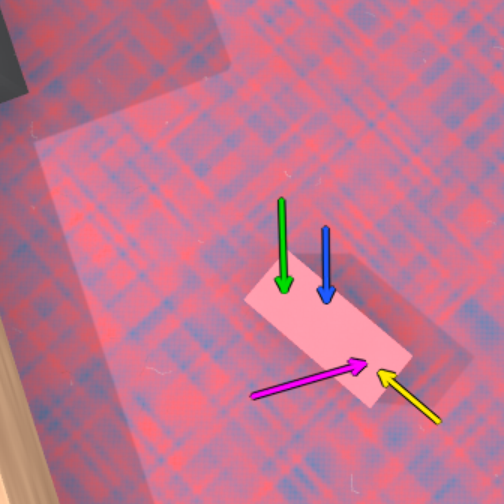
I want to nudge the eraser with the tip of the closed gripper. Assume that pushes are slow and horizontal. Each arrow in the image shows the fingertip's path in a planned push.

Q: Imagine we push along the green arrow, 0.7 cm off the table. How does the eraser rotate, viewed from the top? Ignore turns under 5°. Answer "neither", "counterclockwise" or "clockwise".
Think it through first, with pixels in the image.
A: The push goes from [281, 200] to [284, 290].
In the image, it goes mostly down.
The center of mass is at [328, 327].
The push's line passes left of the center of mass.
Pushing down, left of the center of mass, turns it counterclockwise.
Answer: counterclockwise
